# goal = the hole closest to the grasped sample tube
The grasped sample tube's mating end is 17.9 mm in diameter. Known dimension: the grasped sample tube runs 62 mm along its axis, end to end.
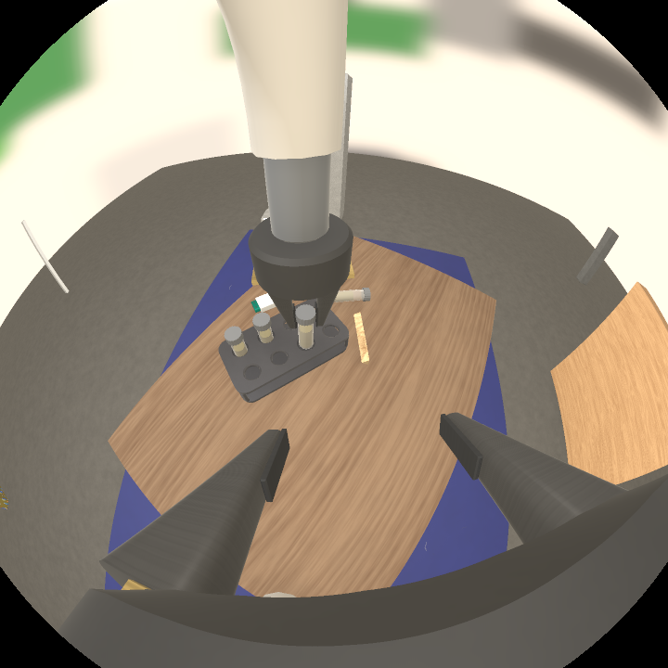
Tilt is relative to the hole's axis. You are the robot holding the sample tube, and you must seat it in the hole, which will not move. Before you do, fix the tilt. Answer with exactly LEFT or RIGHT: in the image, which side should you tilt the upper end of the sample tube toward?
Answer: LEFT
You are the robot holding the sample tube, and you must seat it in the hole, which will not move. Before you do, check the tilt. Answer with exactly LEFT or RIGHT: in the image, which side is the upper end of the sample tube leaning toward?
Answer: RIGHT
